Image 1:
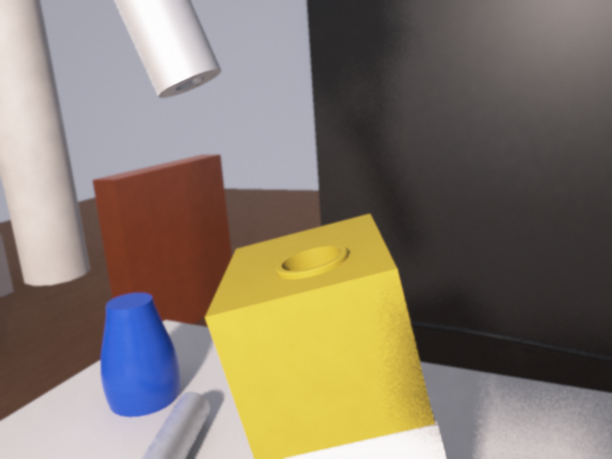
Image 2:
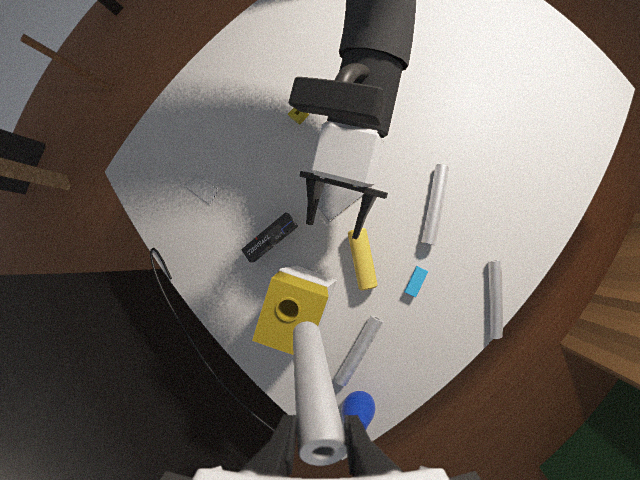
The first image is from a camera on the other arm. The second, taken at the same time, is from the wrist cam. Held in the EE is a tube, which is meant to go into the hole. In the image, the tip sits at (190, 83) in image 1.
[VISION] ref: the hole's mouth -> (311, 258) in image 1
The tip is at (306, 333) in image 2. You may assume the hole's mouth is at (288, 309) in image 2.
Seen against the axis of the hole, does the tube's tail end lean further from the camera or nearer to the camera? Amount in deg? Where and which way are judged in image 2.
5° further
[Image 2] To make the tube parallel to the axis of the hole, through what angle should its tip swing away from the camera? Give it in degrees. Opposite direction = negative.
5
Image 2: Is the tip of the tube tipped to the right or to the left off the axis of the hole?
left
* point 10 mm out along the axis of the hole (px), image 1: (302, 227)
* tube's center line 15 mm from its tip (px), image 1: (166, 31)
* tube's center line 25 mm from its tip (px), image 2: (308, 352)
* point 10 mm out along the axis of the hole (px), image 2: (286, 312)
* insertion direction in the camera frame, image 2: [0.00, 0.00, 1.00]
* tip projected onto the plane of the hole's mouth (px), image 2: (309, 311)
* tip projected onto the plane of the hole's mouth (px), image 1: (251, 278)
